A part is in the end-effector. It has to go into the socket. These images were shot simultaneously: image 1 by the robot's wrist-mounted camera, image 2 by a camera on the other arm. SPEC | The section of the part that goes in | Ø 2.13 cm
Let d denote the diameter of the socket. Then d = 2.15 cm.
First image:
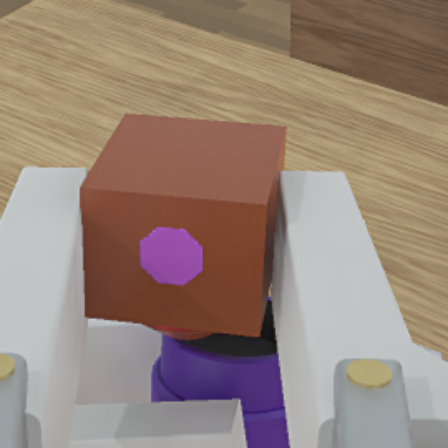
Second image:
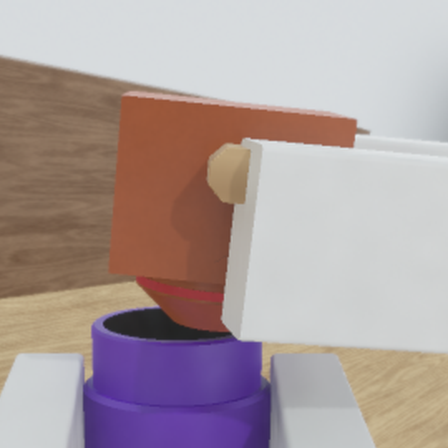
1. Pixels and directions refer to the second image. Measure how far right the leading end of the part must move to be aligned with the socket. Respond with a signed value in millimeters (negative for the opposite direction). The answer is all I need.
-4.7

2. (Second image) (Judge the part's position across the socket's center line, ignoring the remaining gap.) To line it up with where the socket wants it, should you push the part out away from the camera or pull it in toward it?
Push out

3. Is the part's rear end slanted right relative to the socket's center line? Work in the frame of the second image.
Yes
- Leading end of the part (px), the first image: (186, 321)
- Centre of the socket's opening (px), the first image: (238, 324)
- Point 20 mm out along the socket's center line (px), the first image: (246, 208)
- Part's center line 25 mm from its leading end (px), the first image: (189, 176)
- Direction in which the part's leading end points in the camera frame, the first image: [-0.01, 0.88, 0.48]
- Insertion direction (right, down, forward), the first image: [-0.03, 0.92, 0.39]
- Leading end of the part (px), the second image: (210, 322)
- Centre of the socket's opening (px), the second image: (177, 322)
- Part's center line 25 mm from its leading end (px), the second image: (231, 132)
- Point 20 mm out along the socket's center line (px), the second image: (177, 180)
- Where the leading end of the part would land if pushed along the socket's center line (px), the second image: (210, 335)
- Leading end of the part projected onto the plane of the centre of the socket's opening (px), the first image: (186, 331)

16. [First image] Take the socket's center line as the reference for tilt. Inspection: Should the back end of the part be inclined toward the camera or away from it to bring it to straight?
The back end should be inclined 6° away from the camera.

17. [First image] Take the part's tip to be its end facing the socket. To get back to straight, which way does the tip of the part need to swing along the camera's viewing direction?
Toward the camera
